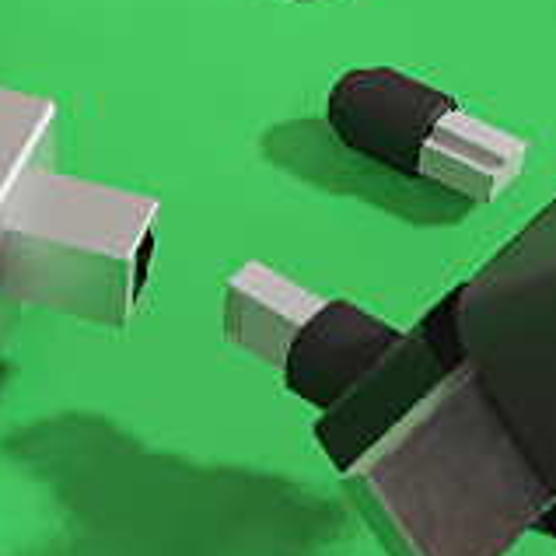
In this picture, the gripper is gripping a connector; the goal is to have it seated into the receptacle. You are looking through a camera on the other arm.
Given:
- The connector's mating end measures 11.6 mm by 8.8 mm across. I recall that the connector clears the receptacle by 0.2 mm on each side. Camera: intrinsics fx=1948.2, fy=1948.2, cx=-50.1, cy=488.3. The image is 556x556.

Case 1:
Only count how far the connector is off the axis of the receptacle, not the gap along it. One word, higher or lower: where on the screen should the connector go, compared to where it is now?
higher
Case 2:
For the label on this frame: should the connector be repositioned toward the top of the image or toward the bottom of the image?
Top
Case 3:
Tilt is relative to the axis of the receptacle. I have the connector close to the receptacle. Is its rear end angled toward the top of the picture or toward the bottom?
Bottom
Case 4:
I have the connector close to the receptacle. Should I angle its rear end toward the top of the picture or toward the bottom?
Top
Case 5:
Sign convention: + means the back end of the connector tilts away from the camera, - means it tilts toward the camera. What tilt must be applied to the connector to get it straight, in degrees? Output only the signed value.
+15.9
